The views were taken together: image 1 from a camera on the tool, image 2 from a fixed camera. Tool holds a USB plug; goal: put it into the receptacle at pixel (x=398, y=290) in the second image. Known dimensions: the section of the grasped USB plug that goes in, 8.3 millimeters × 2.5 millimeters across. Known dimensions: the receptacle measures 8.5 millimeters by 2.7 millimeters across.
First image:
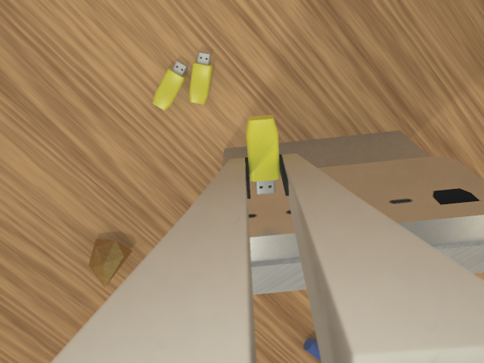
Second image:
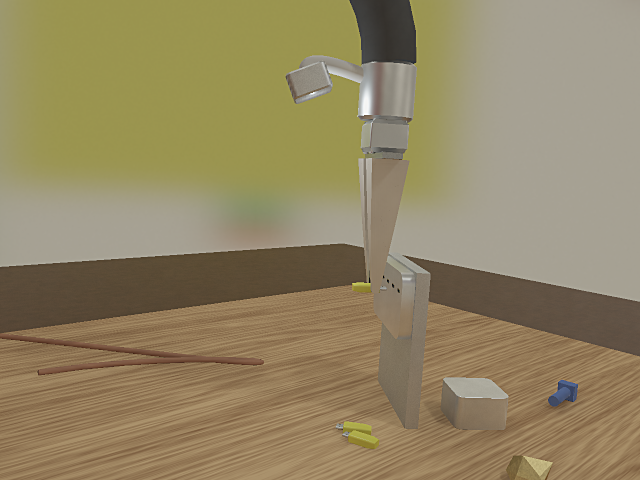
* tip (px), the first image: (265, 193)
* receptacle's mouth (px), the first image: (245, 216)
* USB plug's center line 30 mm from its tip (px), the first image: (261, 123)
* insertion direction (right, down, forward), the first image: [0.11, 0.92, 0.39]
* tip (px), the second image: (386, 288)
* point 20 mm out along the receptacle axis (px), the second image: (377, 289)
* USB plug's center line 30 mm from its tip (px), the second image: (355, 287)
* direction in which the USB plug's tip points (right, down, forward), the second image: [1.00, 0.05, 0.08]
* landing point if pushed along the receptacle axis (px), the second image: (396, 288)
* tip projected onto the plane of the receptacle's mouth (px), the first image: (267, 214)

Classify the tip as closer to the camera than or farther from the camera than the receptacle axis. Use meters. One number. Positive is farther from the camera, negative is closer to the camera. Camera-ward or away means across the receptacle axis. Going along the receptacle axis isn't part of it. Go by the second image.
0.0093

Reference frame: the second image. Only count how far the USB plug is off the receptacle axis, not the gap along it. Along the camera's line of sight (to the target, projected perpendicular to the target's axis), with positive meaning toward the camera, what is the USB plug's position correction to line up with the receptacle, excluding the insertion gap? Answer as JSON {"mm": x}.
{"mm": 9.3}

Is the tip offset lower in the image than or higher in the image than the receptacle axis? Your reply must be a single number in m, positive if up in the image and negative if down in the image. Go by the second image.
0.0016

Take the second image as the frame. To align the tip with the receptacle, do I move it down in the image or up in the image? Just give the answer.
down

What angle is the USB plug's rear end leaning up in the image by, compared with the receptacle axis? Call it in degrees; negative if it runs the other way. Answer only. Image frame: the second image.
0

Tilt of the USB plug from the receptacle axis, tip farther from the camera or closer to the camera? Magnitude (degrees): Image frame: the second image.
closer, 1°

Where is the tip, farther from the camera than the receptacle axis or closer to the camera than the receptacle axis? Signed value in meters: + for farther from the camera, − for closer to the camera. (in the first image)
0.0002

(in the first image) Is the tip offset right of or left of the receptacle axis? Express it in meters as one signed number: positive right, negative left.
0.0094

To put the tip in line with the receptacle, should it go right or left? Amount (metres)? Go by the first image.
left, 0.0094 m
